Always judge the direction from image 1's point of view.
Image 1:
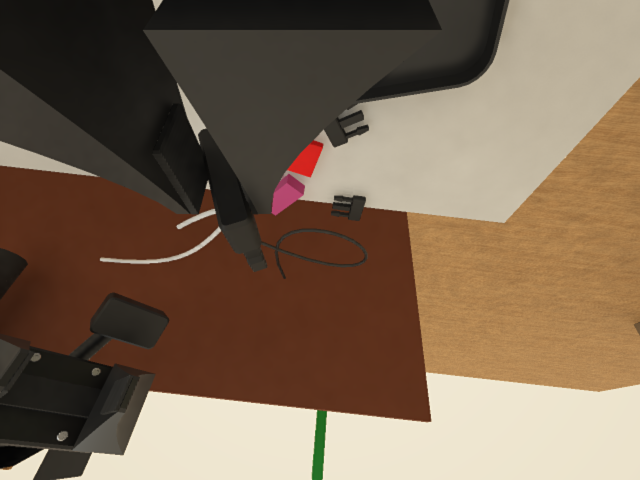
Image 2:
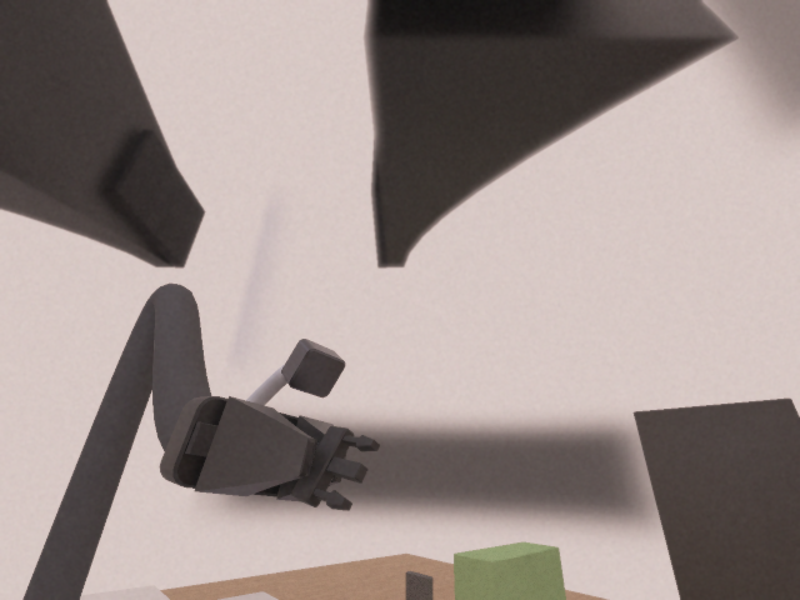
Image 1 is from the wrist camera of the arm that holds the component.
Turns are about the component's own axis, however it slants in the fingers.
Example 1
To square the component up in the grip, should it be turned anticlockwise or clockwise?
Clockwise

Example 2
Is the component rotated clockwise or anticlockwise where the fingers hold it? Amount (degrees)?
20° anticlockwise
